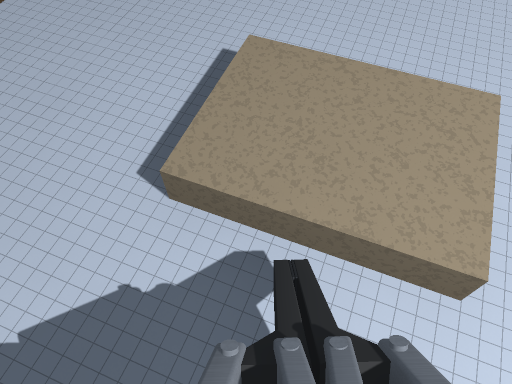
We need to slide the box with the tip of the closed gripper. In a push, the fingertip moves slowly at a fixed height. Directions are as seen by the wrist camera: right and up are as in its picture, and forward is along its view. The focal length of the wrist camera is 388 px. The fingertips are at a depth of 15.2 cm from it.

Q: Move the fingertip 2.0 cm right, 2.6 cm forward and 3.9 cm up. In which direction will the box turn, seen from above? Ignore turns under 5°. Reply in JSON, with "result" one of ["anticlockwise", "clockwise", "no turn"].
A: {"result": "no turn"}

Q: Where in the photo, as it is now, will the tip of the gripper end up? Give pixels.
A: (329, 177)

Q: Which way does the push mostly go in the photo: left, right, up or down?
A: up

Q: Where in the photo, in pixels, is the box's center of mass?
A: (338, 146)
